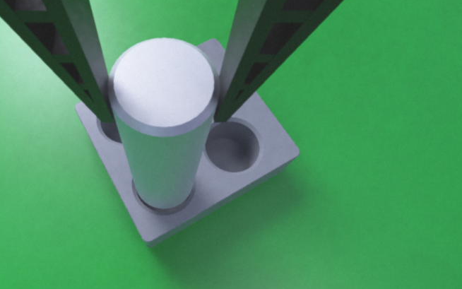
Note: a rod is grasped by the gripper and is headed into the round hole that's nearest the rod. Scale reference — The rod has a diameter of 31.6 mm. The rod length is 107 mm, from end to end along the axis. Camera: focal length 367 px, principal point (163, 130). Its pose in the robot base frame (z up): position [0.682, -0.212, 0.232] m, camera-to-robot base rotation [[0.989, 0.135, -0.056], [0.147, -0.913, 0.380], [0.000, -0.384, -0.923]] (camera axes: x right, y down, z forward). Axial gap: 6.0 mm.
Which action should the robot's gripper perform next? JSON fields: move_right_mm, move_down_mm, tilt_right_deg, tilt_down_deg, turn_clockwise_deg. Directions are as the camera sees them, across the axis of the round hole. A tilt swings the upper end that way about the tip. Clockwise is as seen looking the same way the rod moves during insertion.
{"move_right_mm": 0.0, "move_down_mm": 0.1, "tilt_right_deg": 0, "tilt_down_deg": 0, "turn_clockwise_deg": 0}
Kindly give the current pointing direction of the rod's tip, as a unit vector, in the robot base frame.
[0.00, 0.00, -1.00]
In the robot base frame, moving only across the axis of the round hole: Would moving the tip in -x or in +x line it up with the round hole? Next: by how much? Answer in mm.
0.0 mm
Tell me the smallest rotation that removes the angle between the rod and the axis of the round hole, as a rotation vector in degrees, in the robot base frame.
[0, 0, 0]
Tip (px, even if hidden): (163, 180)
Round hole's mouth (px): (163, 183)
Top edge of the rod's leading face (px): (163, 156)
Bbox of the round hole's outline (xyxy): [135, 156, 192, 211]
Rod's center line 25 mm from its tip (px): (163, 166)
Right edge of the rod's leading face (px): (189, 180)
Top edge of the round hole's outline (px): (163, 156)
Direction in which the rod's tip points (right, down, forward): [0.00, 0.38, 0.92]
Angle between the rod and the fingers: 2°
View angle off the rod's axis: 15°
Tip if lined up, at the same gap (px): (163, 180)
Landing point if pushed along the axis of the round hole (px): (163, 183)
